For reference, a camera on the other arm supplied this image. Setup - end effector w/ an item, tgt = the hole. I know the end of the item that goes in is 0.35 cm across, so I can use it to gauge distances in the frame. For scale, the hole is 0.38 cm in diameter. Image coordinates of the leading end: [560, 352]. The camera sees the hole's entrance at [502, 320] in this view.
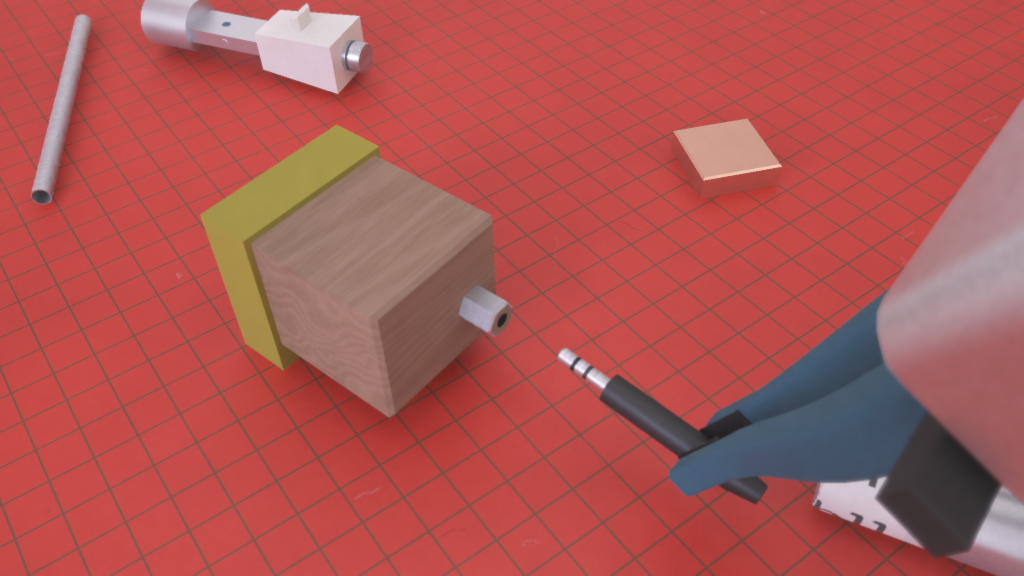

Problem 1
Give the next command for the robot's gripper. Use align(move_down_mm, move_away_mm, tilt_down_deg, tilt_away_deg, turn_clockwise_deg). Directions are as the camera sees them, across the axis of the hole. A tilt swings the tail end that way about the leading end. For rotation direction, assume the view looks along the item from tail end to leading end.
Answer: align(0.2, -2.2, -5, -5, 0)
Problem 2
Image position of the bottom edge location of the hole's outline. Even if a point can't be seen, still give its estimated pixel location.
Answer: [498, 327]
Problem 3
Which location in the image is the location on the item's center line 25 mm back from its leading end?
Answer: [649, 415]
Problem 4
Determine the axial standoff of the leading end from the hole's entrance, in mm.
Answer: 16
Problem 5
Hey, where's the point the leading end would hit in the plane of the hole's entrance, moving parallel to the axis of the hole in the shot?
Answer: [506, 321]
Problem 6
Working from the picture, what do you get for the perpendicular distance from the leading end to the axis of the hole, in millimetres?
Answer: 2
